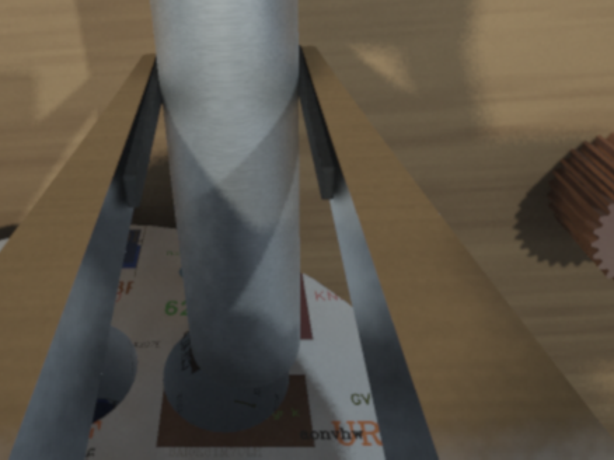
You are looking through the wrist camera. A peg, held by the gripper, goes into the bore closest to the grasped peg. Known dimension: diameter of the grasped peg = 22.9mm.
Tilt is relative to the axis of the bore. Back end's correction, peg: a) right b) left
a
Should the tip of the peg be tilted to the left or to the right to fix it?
The tip should be tilted to the left.
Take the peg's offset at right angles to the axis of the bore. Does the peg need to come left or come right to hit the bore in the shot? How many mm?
Left, 4.1 mm
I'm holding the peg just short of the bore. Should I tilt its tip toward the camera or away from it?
Toward the camera.
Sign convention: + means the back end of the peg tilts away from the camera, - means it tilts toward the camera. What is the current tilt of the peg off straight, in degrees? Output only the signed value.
-5
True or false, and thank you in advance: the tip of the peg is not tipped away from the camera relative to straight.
False
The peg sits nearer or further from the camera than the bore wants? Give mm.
Further, 7.2 mm.
